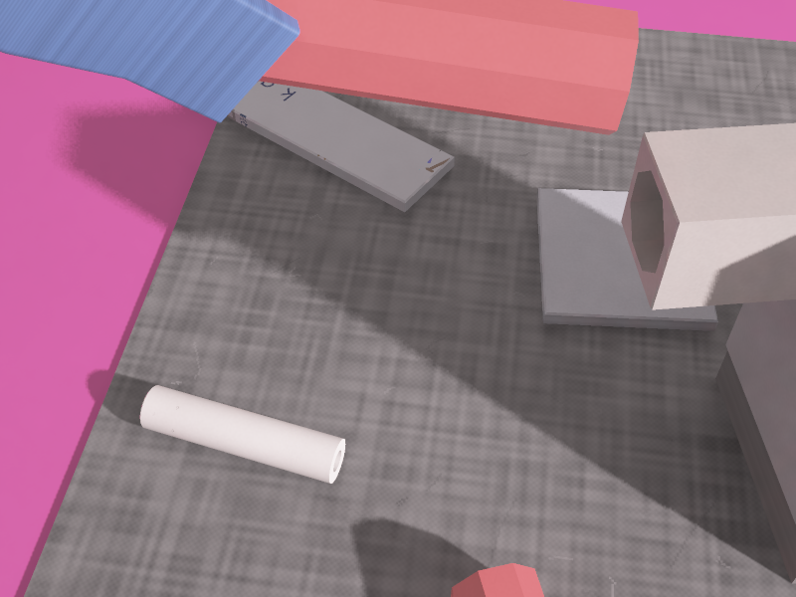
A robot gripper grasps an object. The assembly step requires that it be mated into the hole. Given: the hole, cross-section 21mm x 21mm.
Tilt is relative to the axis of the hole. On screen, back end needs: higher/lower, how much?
Lower, 12°
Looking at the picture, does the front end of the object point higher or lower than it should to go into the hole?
lower
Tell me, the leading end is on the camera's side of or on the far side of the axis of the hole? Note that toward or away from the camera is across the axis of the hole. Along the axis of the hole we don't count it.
Camera's side
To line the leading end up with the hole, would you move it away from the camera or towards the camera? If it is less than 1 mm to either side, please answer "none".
Away
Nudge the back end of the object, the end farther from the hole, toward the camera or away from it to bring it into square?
Toward the camera
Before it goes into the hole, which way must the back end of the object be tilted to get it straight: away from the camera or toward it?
The back end must be tilted 7° toward the camera.
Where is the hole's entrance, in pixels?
(646, 221)
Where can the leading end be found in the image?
(622, 75)
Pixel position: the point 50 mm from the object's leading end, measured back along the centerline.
(347, 33)
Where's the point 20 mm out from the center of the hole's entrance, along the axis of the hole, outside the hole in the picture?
(552, 228)
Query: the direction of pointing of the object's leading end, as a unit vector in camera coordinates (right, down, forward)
[0.99, 0.16, -0.03]
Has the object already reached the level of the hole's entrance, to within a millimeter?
No
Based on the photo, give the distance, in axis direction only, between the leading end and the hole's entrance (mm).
12.0 mm
